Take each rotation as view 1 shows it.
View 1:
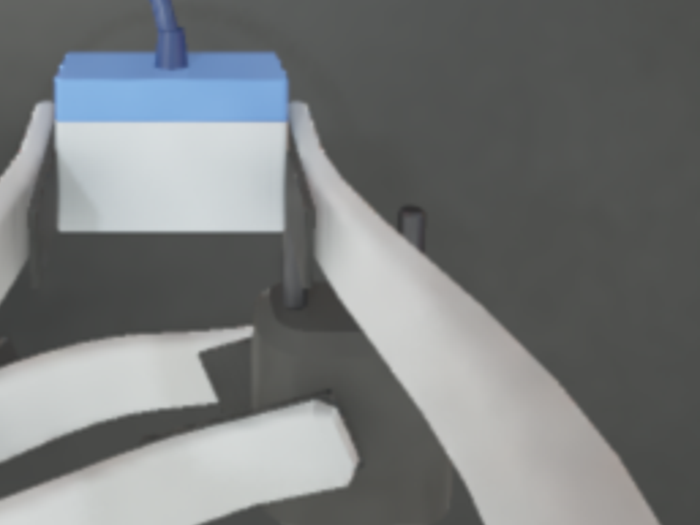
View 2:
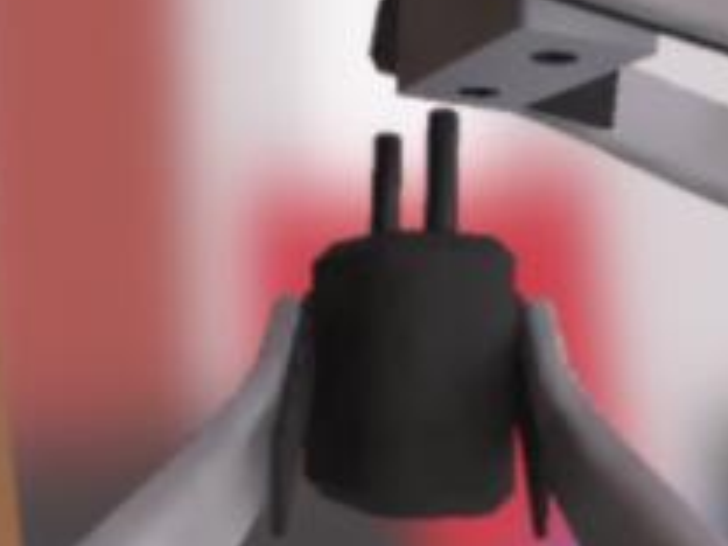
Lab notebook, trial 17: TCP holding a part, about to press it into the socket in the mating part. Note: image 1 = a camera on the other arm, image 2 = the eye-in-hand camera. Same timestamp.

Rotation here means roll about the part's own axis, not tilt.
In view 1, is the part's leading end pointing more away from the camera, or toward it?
Toward
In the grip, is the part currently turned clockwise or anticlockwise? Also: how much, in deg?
Anticlockwise, 24 degrees
